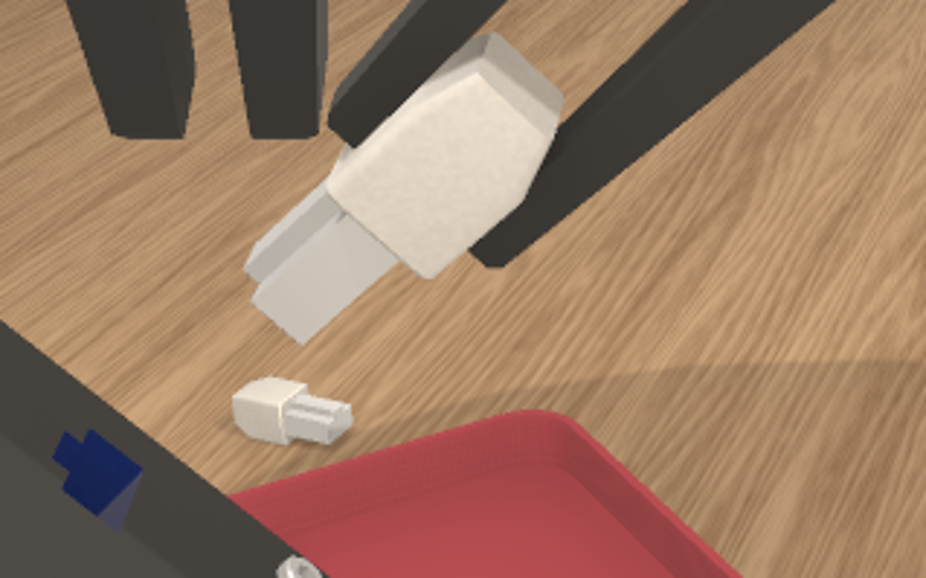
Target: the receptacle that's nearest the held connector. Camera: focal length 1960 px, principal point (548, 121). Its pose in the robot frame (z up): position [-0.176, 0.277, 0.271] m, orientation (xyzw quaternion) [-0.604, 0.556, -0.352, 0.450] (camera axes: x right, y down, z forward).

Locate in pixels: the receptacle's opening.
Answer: (104, 479)
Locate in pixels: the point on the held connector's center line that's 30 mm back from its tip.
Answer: (494, 109)
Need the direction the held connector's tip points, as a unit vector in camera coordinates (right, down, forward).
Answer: [-0.69, 0.60, 0.41]
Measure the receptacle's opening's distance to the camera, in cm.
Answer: 20.3 cm
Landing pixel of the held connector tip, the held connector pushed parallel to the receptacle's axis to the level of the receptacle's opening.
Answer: (124, 459)
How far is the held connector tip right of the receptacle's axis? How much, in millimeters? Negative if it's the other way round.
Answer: 0.1
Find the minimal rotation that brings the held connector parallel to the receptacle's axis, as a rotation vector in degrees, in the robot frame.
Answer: [-2, 6, 7]
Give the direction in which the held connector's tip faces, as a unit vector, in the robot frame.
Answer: [0.07, 0.75, -0.65]
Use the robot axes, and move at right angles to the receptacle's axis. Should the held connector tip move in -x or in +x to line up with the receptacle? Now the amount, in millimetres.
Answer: -x, 5.3 mm
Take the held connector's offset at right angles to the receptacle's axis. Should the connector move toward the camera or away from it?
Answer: toward
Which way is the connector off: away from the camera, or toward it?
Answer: away
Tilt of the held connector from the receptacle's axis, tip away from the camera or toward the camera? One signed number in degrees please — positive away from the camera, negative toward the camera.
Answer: 9.4
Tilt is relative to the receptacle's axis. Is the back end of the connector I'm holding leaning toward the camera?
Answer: Yes.
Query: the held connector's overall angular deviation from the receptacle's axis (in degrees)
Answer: 9.8°
